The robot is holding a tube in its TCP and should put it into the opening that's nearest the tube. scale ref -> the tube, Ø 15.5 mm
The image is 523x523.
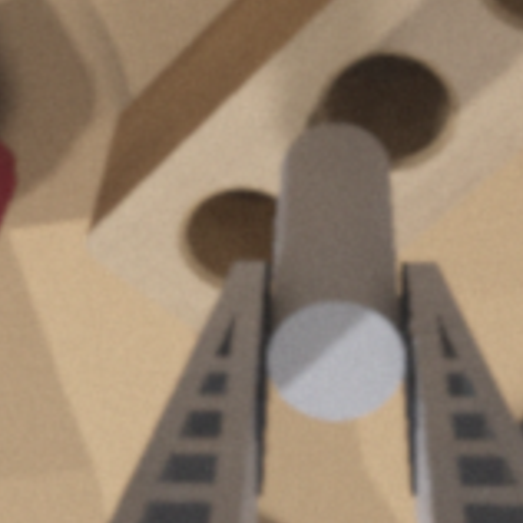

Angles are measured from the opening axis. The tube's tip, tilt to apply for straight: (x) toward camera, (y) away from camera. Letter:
x
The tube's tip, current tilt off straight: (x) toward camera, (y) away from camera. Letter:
y
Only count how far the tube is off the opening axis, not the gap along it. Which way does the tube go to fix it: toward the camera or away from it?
Toward the camera, 7.2 mm.
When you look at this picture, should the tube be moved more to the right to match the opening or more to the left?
right
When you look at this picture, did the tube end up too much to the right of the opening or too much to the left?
left
